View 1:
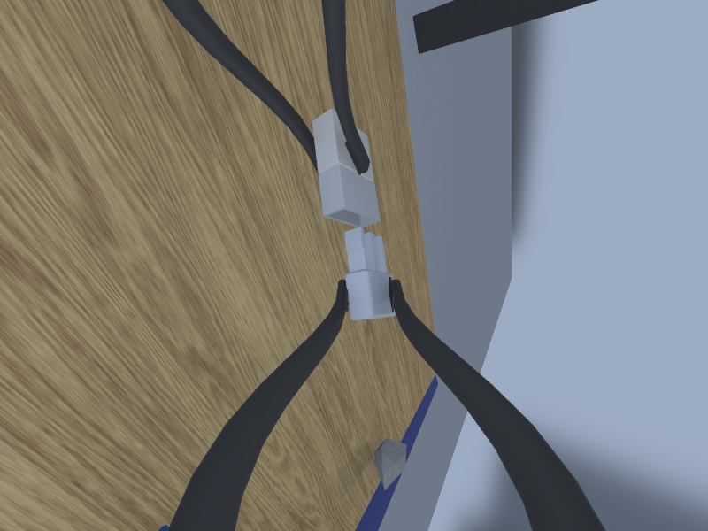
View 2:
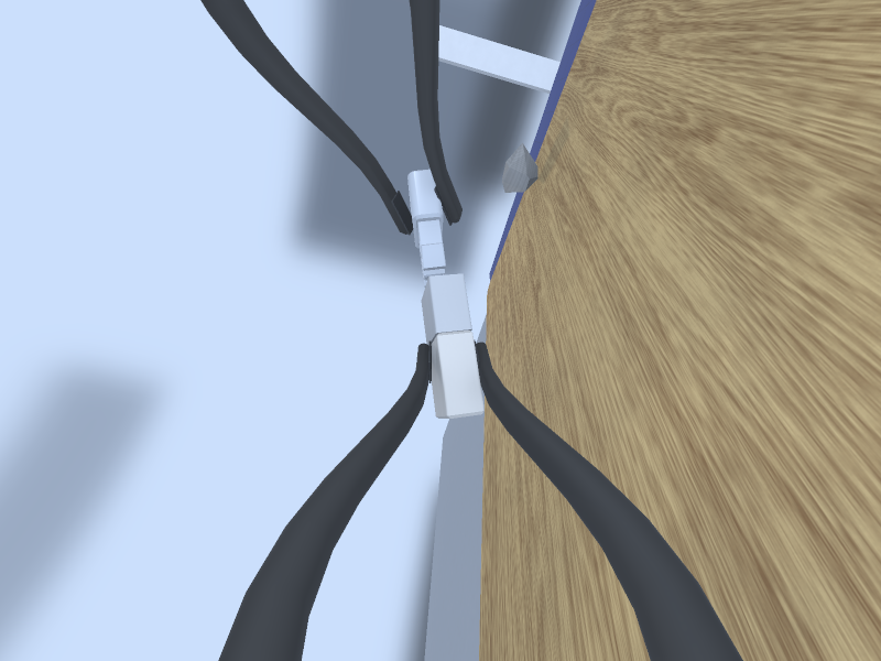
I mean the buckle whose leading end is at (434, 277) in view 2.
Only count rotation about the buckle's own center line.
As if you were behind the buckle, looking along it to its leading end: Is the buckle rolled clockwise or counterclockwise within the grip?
Counterclockwise
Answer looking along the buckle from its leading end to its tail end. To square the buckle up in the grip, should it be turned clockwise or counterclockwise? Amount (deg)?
29 deg counterclockwise
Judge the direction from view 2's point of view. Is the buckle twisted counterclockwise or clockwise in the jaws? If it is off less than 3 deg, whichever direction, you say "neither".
Clockwise
